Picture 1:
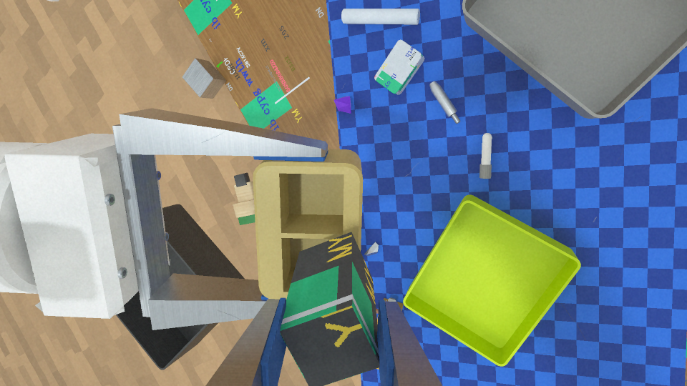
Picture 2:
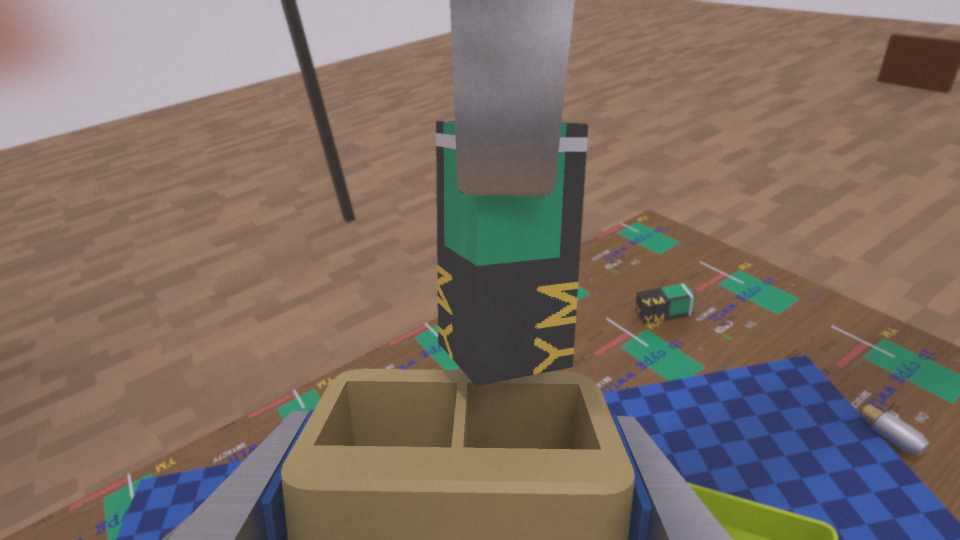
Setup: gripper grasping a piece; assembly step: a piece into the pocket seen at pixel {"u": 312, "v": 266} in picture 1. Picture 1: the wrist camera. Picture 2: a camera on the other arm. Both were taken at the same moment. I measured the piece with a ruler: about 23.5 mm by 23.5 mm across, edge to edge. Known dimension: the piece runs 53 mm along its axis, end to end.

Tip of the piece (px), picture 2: x=502, y=355
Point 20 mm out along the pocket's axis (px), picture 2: x=530, y=326
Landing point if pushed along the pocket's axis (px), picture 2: x=501, y=387
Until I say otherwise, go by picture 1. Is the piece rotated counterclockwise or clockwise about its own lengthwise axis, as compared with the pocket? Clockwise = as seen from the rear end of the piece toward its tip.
Counterclockwise
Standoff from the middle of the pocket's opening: 8 mm
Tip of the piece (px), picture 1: x=336, y=265
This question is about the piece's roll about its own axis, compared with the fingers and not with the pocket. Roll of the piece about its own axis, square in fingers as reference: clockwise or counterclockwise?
Counterclockwise
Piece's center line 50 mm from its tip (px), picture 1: x=331, y=343
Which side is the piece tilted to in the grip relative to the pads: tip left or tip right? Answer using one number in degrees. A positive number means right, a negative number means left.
0.0
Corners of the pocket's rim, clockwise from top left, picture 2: x=467, y=382, x=578, y=384, x=601, y=449, x=463, y=447
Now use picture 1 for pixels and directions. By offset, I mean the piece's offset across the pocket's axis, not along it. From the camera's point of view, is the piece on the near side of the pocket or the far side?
The near side.
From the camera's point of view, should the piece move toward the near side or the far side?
Toward the far side.
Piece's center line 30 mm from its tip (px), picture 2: x=505, y=229
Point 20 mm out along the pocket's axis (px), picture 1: x=307, y=290
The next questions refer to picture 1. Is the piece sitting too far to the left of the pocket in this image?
No
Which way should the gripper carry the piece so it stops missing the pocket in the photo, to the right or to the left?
It should carry it to the left.
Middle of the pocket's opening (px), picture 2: x=527, y=412
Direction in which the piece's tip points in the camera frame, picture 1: [0.02, -0.30, 0.95]
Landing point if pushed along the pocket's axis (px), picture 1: x=337, y=256
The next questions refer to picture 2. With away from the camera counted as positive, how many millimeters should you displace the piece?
-11 mm
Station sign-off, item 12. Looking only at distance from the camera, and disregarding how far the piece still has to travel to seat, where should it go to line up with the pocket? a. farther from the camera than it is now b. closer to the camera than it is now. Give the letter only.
b
